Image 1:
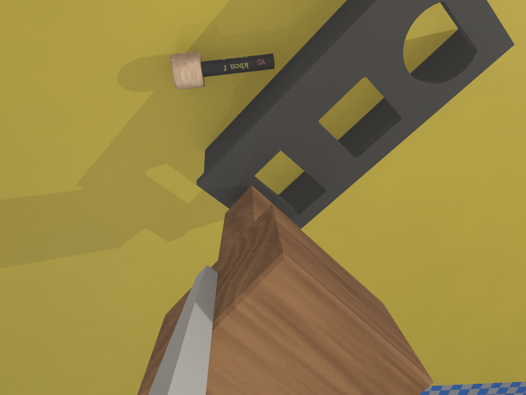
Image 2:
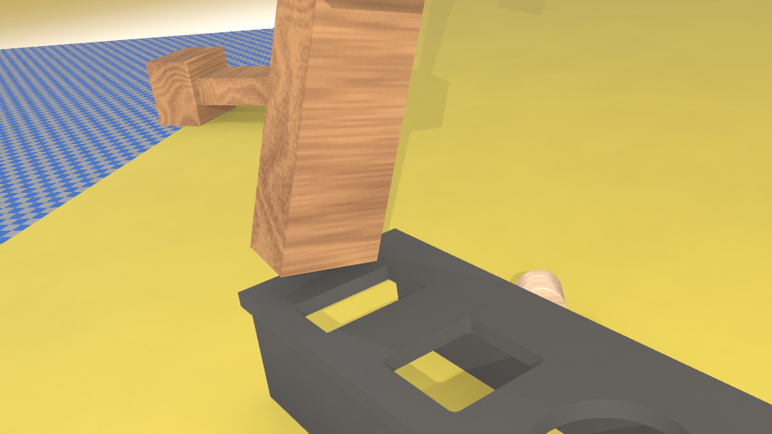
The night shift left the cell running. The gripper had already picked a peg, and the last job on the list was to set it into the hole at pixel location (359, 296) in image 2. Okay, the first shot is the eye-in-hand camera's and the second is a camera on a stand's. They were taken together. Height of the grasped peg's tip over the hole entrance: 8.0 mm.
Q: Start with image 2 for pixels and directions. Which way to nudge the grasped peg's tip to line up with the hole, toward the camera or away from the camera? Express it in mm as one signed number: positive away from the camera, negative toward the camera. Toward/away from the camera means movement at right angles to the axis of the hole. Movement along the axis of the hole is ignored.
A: -21

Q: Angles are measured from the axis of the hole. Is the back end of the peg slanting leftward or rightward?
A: It slants rightward.

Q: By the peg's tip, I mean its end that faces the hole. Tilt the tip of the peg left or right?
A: Right

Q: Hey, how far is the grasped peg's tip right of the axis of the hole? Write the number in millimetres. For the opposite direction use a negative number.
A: -12

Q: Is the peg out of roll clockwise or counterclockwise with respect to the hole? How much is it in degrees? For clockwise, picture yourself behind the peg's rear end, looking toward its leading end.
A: 0.0 degrees
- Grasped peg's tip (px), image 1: x=263, y=221
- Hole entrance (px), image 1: x=290, y=184
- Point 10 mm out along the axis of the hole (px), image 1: x=293, y=193
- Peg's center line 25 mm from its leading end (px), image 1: x=265, y=236
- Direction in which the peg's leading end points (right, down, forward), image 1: [-0.04, -0.26, 0.96]
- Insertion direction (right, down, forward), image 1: [-0.10, -0.52, 0.85]
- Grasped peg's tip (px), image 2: x=314, y=253
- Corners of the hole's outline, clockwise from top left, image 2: x=291, y=306, x=387, y=265, x=426, y=286, x=327, y=332
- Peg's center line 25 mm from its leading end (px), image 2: x=324, y=187
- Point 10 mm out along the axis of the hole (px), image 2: x=355, y=269
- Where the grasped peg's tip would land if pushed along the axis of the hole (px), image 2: x=318, y=274
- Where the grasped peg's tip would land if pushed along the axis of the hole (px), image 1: x=261, y=213
